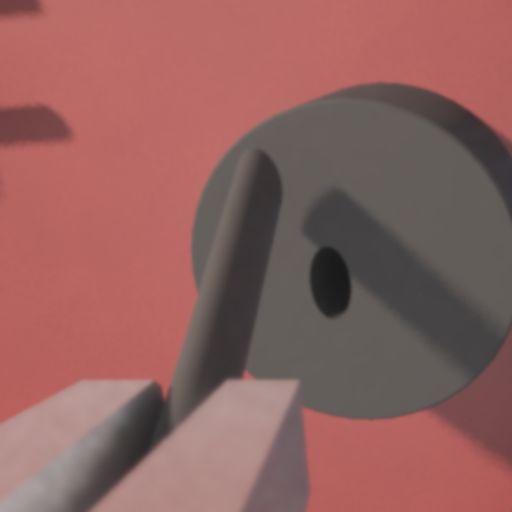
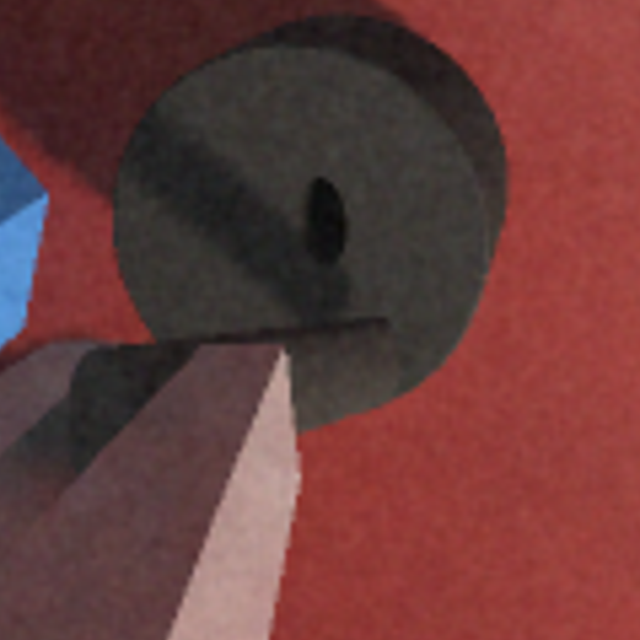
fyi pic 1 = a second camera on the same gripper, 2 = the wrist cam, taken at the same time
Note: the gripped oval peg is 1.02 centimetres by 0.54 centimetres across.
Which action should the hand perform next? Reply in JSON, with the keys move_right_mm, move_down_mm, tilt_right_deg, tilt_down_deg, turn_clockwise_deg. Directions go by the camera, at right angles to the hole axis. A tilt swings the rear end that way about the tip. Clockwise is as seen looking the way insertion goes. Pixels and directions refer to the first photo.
{"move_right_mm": 6.6, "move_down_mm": 14.8, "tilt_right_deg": -7, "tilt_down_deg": -19, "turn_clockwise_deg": -1}
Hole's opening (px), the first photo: (330, 283)
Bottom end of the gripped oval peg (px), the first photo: (260, 184)
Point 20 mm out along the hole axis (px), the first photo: (290, 329)
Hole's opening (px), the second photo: (322, 222)
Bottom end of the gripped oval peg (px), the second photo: (378, 361)
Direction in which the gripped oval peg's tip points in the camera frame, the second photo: [0.13, -0.01, 0.99]
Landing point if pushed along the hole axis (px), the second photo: (386, 343)
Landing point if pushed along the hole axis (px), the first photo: (272, 176)
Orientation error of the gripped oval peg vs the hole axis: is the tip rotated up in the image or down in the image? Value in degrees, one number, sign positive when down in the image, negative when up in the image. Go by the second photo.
+19
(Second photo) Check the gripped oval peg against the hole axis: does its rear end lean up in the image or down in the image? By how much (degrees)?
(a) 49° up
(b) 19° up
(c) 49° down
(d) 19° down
b
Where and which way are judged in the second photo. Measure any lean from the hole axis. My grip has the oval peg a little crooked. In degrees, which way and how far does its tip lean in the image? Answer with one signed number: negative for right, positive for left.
-7°
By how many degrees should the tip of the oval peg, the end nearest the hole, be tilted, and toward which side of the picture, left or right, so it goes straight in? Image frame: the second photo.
7° to the left
